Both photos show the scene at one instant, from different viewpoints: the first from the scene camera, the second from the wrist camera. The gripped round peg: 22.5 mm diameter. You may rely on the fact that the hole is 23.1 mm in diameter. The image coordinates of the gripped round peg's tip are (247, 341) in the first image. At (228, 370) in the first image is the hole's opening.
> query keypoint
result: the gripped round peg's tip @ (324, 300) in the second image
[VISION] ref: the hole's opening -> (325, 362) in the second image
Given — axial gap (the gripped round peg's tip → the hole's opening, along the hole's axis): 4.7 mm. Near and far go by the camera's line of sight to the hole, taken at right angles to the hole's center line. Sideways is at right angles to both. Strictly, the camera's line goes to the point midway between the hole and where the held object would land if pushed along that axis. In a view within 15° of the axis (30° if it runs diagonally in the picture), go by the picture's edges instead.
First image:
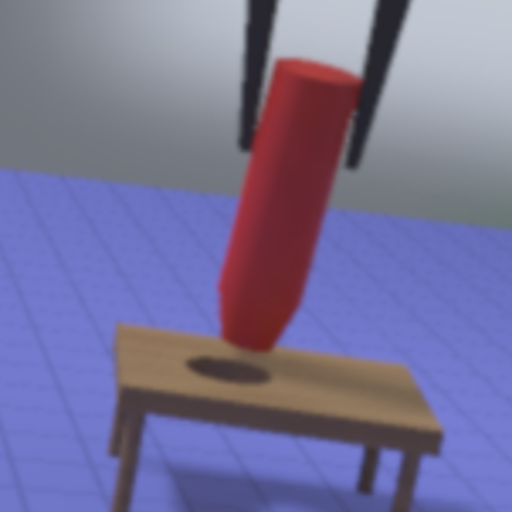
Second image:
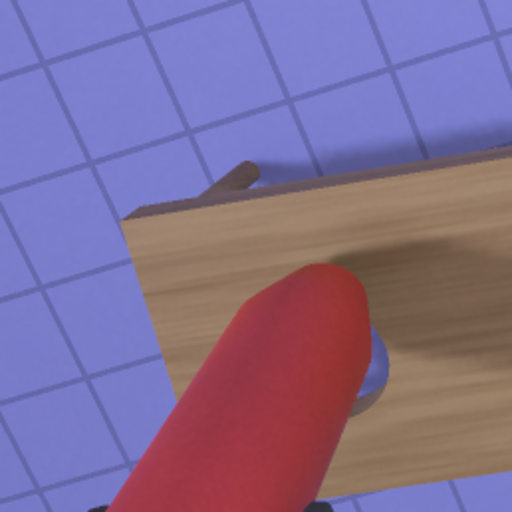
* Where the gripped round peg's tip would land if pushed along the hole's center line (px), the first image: (244, 358)
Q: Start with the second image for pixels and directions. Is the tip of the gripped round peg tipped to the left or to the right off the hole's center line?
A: Left
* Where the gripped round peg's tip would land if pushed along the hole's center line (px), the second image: (334, 288)
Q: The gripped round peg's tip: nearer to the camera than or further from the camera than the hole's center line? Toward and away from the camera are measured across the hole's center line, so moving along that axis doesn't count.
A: Nearer
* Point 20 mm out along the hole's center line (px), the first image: (241, 296)
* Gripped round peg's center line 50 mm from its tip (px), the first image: (293, 162)
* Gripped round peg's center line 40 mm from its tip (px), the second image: (241, 458)
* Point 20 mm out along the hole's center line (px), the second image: (280, 428)
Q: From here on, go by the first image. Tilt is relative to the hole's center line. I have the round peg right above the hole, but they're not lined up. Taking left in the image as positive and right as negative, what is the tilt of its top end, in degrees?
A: -4°
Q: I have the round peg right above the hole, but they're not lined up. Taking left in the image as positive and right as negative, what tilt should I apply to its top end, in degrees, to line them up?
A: 4°
